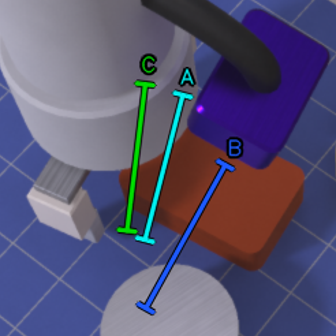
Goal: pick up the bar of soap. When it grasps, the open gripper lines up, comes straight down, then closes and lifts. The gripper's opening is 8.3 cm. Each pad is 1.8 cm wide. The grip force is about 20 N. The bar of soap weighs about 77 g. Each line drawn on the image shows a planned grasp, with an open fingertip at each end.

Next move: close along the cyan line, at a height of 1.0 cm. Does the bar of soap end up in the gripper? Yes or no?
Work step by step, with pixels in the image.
Open fingertips: (145, 239) and (182, 95)
Way in: clear.
The fingers overlap it by 1.4 cm from their tips.
Width at the pads: 5.6 cm
Once gripped, the pads press on it about 10° from head-on.
Weight: about 77 g
Center of mass: (212, 187), 2.9 cm horizontally from the middle of where it's gripped
The pads can hold that.
Answer: Yes
